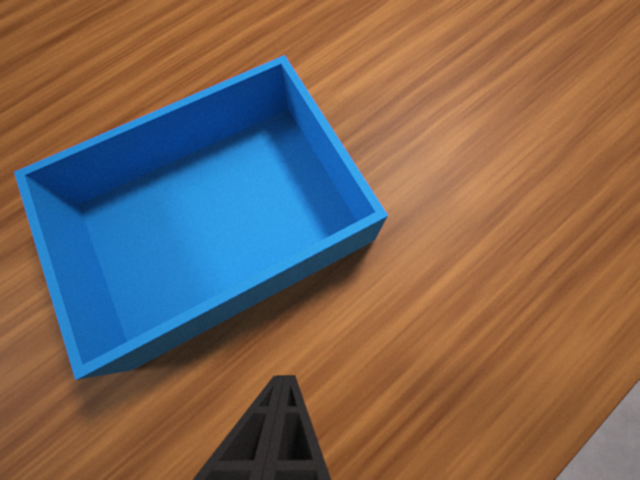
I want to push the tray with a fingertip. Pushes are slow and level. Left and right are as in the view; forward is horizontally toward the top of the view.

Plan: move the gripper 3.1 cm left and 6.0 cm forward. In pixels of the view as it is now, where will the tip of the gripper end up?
(220, 245)

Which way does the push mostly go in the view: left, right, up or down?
up

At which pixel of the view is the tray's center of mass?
(213, 213)

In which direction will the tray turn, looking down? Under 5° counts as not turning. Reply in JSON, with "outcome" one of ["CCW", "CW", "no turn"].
{"outcome": "no turn"}
